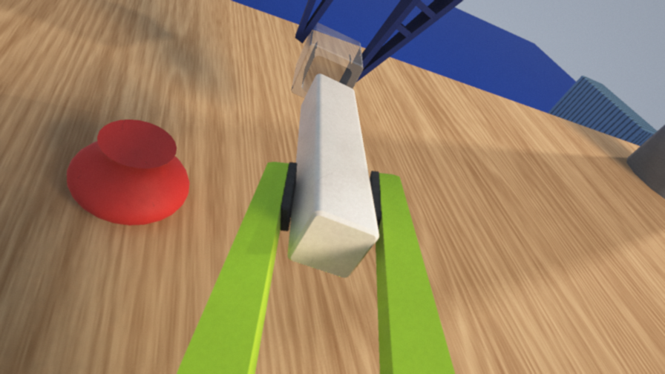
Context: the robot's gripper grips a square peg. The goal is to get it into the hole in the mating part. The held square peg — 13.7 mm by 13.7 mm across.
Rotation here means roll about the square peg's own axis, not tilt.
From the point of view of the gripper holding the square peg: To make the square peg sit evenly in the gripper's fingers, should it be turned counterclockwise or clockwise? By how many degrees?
Counterclockwise, 21°
